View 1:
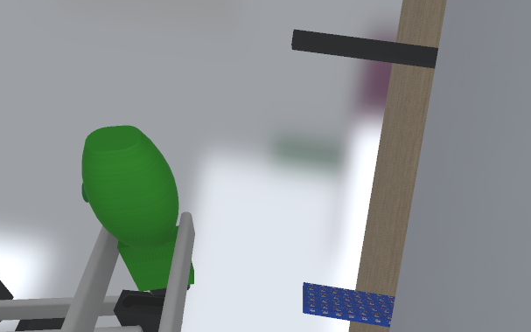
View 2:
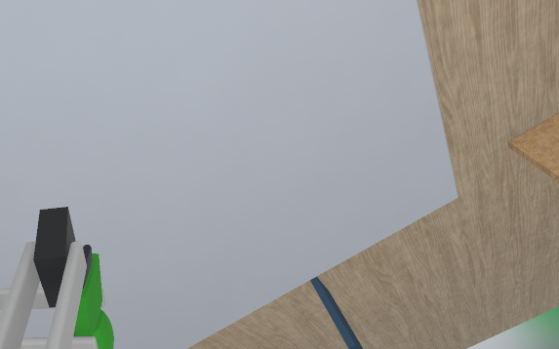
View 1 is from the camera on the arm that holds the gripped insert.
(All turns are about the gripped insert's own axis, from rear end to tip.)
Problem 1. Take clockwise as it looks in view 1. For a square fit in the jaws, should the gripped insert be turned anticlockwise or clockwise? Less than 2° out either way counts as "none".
clockwise

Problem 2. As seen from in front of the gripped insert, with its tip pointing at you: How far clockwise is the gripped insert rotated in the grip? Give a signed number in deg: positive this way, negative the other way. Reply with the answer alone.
+6.4

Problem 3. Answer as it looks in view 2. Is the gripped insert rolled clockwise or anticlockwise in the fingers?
clockwise
